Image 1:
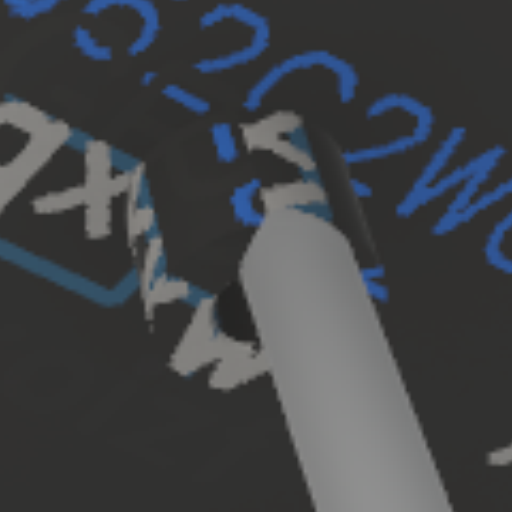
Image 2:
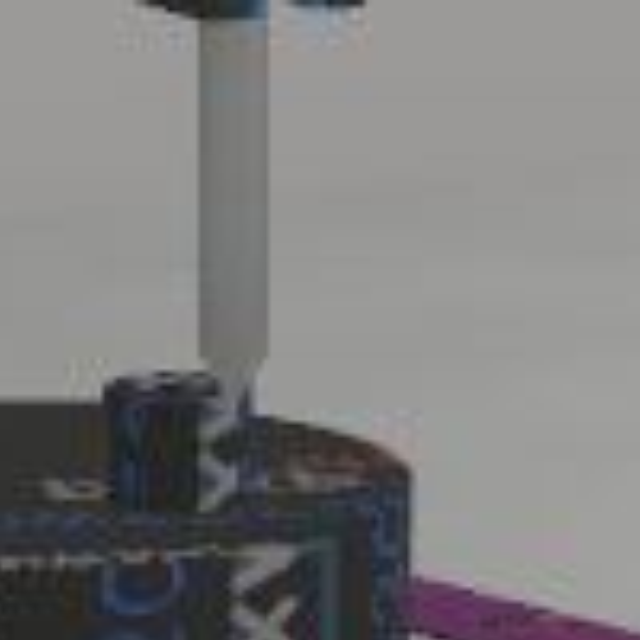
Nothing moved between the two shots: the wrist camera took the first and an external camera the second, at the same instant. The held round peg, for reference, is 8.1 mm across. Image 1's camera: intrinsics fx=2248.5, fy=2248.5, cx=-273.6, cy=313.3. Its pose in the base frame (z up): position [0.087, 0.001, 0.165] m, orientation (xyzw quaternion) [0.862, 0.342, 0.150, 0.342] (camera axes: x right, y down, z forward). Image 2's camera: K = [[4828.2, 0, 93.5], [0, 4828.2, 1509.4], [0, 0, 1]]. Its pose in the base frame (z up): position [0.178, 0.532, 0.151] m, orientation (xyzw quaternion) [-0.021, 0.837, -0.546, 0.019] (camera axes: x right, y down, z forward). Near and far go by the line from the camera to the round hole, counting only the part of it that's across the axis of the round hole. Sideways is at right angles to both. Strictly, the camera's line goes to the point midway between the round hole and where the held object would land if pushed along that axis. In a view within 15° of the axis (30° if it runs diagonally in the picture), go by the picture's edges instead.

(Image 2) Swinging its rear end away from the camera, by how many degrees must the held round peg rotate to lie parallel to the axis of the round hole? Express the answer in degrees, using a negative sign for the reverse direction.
2
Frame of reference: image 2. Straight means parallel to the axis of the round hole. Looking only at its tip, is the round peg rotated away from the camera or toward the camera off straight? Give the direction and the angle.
Away from the camera, 2°
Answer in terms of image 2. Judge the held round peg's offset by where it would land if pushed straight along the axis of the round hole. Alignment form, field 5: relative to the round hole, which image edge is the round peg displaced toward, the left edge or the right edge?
Right edge
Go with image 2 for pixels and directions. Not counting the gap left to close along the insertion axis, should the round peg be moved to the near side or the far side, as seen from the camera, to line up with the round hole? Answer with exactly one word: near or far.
far
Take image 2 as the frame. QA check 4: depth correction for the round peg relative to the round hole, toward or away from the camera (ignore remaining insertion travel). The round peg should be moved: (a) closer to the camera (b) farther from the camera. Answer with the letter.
b
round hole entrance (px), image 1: (267, 309)
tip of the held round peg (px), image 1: (280, 220)
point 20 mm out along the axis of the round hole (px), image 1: (323, 504)
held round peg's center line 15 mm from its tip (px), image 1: (329, 360)
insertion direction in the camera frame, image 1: [-0.02, -0.69, 0.72]
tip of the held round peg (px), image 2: (233, 394)
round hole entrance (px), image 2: (178, 385)
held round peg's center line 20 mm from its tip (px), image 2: (233, 223)
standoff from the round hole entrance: 0.02 cm
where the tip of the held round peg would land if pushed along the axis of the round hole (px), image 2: (233, 395)
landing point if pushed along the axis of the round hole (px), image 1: (279, 218)
